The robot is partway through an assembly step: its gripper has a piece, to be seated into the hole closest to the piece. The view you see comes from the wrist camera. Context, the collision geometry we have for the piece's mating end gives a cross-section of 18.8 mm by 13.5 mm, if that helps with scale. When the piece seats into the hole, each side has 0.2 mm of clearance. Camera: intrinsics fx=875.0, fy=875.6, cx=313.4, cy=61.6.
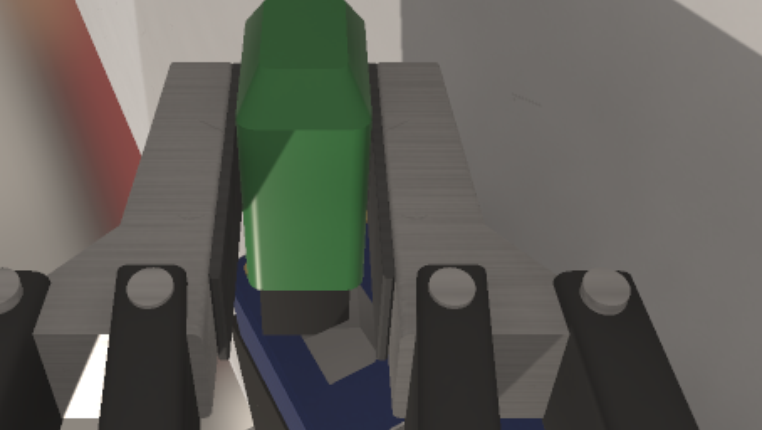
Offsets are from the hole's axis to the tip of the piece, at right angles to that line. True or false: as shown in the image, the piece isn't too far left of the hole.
False
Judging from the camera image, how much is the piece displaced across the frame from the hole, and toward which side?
5 mm toward the left
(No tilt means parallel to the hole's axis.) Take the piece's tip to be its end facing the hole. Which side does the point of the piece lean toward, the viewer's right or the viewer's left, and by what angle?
The viewer's left, 5°
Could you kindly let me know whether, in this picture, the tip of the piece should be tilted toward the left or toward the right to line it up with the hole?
The tip should be tilted toward the right.
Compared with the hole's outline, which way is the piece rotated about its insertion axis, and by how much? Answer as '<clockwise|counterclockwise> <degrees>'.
clockwise 27
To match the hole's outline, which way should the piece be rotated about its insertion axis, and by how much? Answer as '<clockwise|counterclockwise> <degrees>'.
counterclockwise 27
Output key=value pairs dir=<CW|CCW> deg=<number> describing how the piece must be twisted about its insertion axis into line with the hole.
dir=CCW deg=27
